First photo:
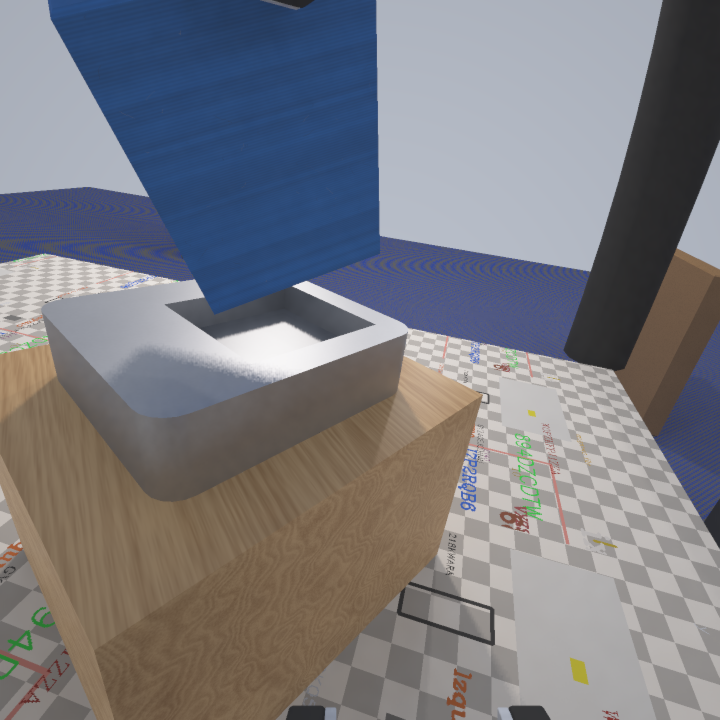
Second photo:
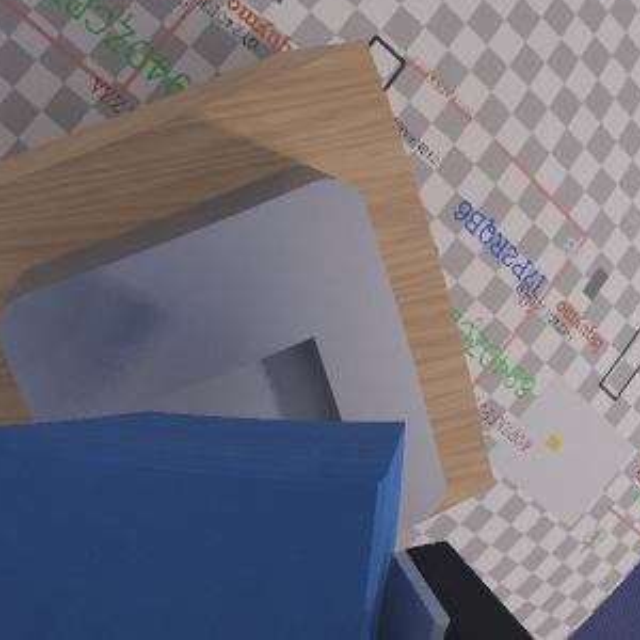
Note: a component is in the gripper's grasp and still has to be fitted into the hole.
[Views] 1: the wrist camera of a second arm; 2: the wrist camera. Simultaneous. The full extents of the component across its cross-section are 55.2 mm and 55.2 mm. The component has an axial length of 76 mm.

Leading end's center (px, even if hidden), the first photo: (273,230)
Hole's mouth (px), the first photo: (271,314)
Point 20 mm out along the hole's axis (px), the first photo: (273,262)
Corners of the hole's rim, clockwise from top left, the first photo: (163,304), (285,282), (375,324), (251,364)
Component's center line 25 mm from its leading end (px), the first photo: (254,165)
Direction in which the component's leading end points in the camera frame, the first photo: [0.05, 0.52, 0.85]
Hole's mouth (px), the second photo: (238,474)
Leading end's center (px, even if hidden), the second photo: (263,543)
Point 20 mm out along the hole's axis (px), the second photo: (253,517)
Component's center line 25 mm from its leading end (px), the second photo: (233,573)
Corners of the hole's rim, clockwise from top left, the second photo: (89,421), (314,336), (370,512), (167,589)
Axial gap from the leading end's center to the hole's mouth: 31.1 mm
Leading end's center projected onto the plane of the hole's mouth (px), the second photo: (239,474)
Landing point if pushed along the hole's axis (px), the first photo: (271,314)
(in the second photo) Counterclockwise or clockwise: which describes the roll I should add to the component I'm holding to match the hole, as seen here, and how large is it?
Counterclockwise, 21°.
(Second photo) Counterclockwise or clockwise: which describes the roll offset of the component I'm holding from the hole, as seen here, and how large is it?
Clockwise, 21°.
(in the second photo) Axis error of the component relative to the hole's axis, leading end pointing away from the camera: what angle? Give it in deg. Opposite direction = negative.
29
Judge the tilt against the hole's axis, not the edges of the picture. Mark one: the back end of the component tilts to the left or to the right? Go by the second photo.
left
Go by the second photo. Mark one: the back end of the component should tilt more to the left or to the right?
right
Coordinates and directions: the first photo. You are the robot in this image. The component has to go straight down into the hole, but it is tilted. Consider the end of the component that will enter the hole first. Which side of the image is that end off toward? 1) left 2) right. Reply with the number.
2
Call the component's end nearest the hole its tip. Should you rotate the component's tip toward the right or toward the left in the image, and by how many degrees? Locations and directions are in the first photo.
Toward the left, 14°
